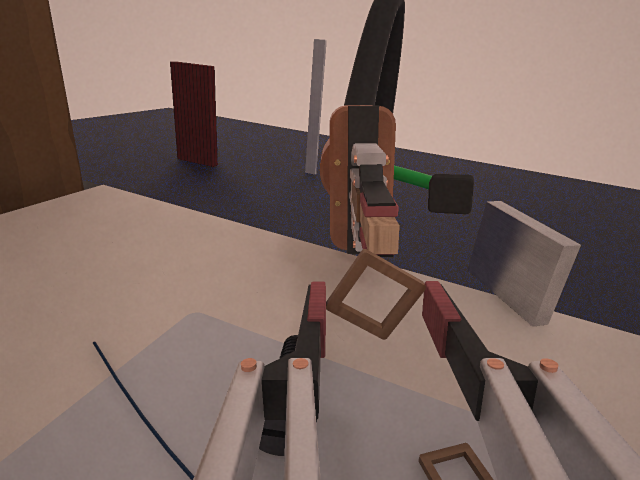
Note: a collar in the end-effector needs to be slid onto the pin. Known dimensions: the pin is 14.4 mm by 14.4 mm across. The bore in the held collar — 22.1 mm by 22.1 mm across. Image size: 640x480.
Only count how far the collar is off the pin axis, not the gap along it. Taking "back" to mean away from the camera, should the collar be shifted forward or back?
forward
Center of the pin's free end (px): (383, 239)
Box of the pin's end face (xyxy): [368, 225, 399, 253]
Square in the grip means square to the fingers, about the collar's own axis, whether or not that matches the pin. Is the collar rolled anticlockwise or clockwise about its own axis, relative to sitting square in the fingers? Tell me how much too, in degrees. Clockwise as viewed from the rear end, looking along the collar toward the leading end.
Clockwise, 32°
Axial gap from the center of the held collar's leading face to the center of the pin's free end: 26 mm
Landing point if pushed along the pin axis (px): (368, 269)
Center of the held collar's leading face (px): (374, 293)
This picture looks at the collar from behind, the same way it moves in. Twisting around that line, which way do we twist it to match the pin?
Counterclockwise.
